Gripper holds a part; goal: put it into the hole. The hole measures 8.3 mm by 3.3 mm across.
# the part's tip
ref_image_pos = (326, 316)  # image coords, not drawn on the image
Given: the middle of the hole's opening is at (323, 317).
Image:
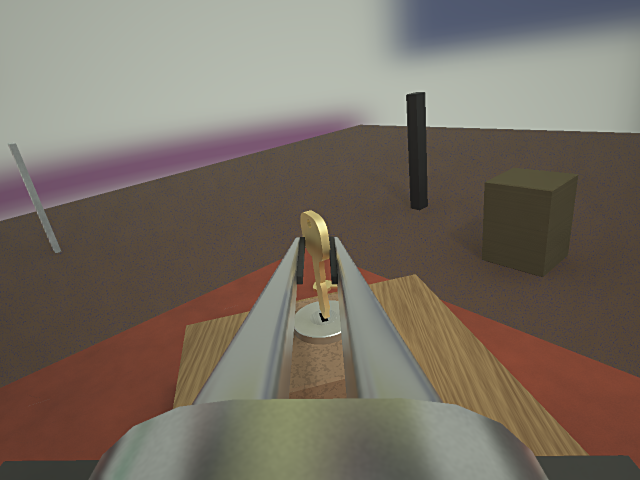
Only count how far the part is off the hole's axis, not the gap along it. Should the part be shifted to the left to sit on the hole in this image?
Yes
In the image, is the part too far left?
No
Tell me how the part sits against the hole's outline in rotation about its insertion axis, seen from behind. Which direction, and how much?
Counterclockwise, 14 degrees
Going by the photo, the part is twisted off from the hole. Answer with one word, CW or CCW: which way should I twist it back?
CW
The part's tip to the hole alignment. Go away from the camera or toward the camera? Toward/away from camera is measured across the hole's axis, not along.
away
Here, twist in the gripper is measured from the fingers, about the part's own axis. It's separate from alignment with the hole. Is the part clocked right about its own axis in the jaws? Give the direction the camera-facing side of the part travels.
yes
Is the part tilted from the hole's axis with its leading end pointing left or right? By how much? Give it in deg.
0°
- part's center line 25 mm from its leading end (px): (319, 270)
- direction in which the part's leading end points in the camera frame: [0.13, 0.91, 0.40]
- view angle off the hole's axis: 56°
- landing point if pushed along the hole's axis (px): (328, 327)
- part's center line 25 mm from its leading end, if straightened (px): (319, 270)
